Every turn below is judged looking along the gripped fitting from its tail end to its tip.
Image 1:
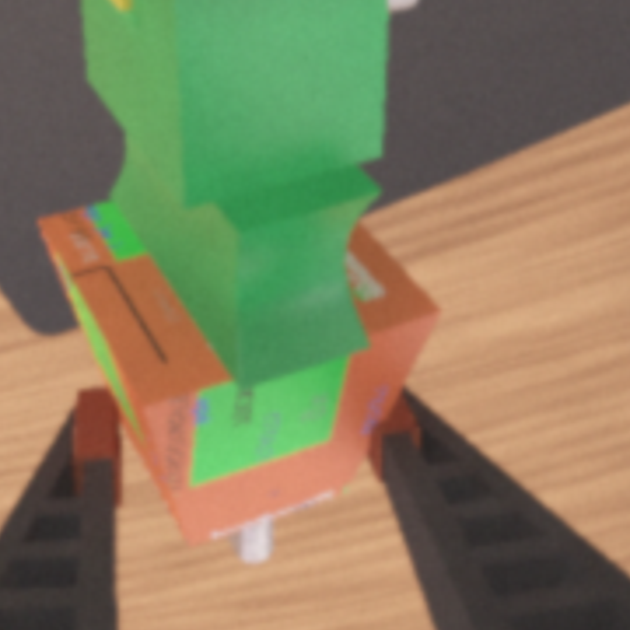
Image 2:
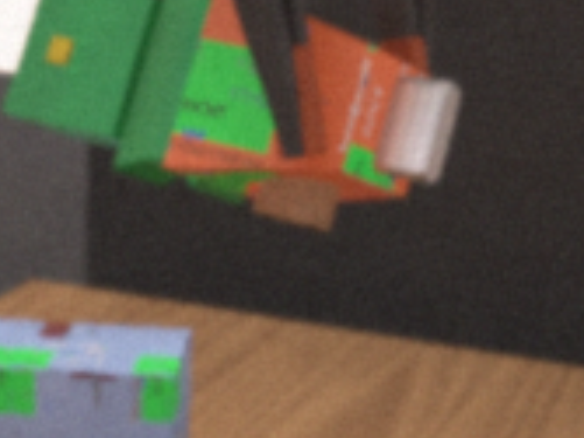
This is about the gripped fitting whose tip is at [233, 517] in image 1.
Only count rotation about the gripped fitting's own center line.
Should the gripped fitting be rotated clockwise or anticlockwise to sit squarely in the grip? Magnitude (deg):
Clockwise, 19°
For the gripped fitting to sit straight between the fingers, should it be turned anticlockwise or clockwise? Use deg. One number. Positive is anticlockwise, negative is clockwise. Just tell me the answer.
-19
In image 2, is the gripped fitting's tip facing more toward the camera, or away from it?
Toward
